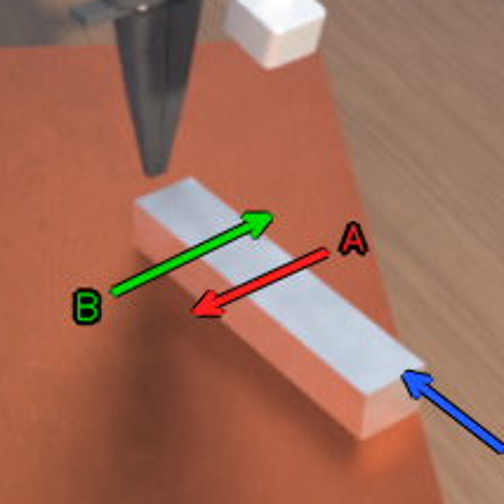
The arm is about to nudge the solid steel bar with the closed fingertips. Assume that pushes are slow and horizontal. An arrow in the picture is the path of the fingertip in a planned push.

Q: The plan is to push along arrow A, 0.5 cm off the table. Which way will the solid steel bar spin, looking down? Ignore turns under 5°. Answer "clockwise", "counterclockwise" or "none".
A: counterclockwise
